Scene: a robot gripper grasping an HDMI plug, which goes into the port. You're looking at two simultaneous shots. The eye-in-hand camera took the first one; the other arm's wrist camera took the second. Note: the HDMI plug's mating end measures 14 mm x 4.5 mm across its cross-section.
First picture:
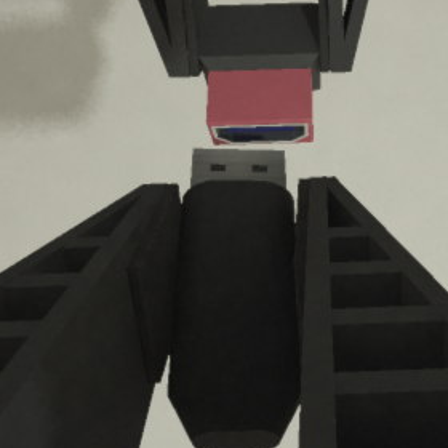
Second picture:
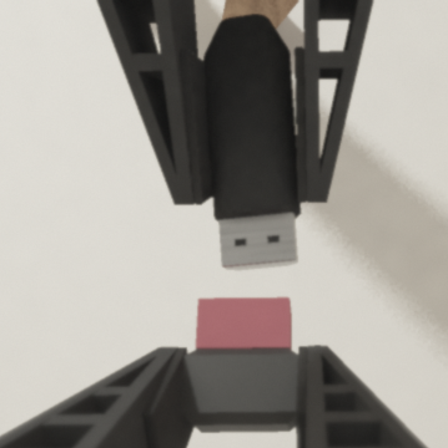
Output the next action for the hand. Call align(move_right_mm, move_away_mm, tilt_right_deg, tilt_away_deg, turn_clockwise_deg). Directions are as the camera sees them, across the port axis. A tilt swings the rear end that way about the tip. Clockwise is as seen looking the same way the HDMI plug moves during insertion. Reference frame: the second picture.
align(-2.6, 3.9, 5, 16, -8)
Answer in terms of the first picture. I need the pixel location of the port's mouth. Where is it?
x=261, y=134
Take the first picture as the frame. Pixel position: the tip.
x=238, y=158
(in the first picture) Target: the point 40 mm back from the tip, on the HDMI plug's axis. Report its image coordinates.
x=237, y=397
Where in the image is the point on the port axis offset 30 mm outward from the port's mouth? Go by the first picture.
x=258, y=312
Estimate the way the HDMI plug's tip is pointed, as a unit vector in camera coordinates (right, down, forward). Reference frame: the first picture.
[-0.07, -0.76, 0.65]
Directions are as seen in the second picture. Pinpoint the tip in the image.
x=261, y=266
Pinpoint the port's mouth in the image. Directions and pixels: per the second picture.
x=246, y=304
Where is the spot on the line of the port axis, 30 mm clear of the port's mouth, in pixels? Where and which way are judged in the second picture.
x=250, y=171
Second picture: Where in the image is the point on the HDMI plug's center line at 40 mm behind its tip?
x=246, y=54
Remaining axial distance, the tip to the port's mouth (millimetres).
6.3 mm
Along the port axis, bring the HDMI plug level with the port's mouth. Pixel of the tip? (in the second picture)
x=260, y=296
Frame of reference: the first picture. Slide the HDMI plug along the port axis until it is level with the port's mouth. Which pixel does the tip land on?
x=240, y=123
